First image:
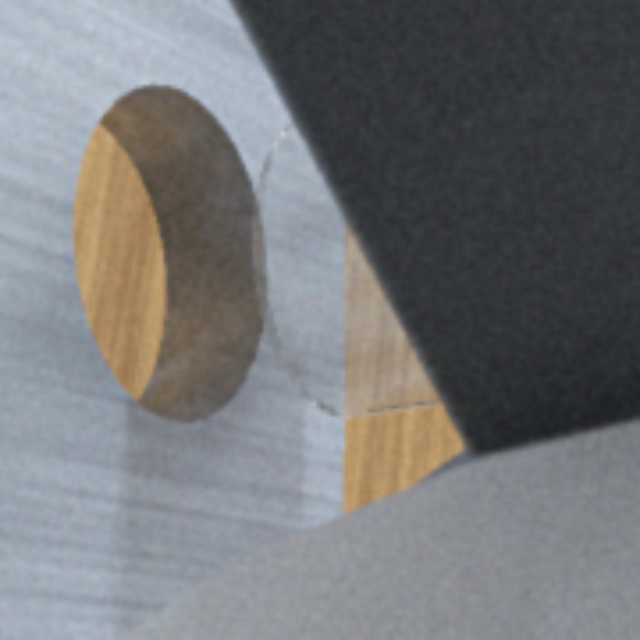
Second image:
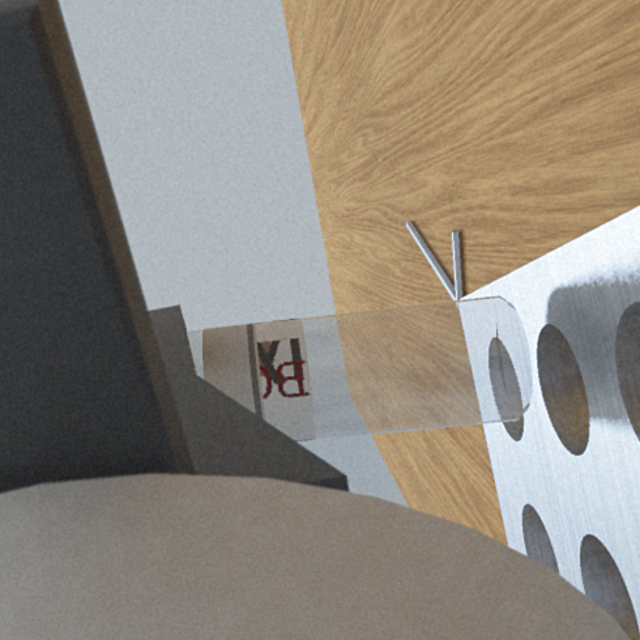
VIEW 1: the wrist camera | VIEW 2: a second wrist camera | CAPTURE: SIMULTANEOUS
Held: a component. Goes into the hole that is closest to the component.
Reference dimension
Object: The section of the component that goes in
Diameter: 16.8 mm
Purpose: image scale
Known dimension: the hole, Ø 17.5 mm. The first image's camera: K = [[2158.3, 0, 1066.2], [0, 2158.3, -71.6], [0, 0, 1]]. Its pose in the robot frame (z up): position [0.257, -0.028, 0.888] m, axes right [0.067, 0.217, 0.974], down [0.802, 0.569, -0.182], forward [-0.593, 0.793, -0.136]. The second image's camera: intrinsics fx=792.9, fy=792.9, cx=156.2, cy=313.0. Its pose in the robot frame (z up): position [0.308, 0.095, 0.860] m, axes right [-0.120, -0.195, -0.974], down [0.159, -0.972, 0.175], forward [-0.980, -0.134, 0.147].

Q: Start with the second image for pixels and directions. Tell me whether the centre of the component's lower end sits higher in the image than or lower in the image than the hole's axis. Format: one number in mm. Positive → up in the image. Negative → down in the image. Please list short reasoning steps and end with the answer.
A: Tip at (513, 357), hole at (561, 389)
Gap along the axis ≈ 5.1 mm
Pushed straight in, it lands at (553, 350)
Its miss has a component of 39.7 px up in the image
Scale that way ≈ 7.69 px/mm
Offset = 39.7 / 7.69 = 5.2 mm
Answer: +5.2
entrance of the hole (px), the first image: (177, 251)
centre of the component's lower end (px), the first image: (320, 262)
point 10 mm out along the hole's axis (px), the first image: (357, 219)
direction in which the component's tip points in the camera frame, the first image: [-0.98, 0.16, 0.08]
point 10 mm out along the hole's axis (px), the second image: (482, 401)
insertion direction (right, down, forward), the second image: [0.97, -0.17, -0.15]
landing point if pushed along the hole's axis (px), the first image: (232, 278)

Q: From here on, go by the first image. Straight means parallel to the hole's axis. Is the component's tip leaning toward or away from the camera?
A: It's leaning toward the camera.

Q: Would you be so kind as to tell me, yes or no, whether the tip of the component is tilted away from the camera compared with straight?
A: No
